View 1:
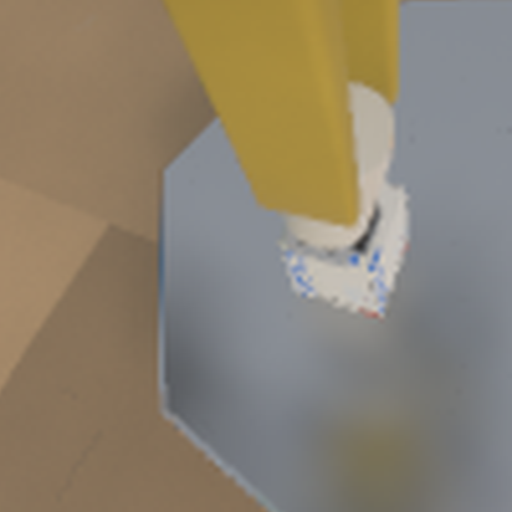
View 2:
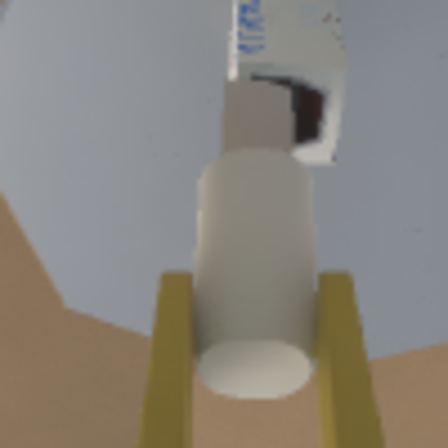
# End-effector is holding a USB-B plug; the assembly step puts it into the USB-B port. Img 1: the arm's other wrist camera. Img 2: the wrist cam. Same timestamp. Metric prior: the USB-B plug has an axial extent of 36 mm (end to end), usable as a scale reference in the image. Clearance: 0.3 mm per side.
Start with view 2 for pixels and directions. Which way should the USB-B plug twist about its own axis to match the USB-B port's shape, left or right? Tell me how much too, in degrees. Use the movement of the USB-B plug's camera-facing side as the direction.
4° right
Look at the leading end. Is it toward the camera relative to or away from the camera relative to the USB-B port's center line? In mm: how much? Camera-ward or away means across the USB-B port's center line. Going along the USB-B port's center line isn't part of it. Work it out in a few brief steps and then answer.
View 2: leading end at (257, 106), USB-B port at (286, 114)
View 1: leading end at (322, 232), USB-B port at (342, 214)
Let g be the gap along the axis, d the offset away from view 2's camera, and s the offset to the right in view 2
s ≈ -3.2 mm
In view 2 it looks -1.2 mm out along the axis: 0.53 g + 0.85 d + 0.02 s = -1.2
In view 1 it looks -1.8 mm out along the axis: 0.38 g - 0.34 d + 0.86 s = -1.8
Solving: g = 0.8 mm, d = -1.9 mm
Answer: 1.9 mm toward
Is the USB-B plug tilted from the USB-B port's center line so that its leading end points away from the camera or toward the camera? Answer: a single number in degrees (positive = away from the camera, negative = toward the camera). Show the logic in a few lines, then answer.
If it were straight, the USB-B plug would be seen about 31° from end-on
It's seen about 41° from end-on
Its rear end leans 41 - 31 = 10° away from the camera, so its leading end points toward the camera
Answer: -10
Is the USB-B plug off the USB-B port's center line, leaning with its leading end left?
No
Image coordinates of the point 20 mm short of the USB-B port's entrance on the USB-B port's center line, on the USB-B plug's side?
(296, 222)
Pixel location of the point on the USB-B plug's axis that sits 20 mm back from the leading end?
(255, 240)
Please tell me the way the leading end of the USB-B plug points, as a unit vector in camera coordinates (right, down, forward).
[0.03, -0.82, 0.58]
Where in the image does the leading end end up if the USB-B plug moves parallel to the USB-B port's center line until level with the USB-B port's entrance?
(257, 102)
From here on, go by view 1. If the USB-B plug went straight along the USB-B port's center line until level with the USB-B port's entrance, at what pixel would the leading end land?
(323, 235)
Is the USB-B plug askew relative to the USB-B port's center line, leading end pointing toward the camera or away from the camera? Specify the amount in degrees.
Hard to tell from this view: probably between 6° toward and 23° away. I'd look again from closer, or from another side.
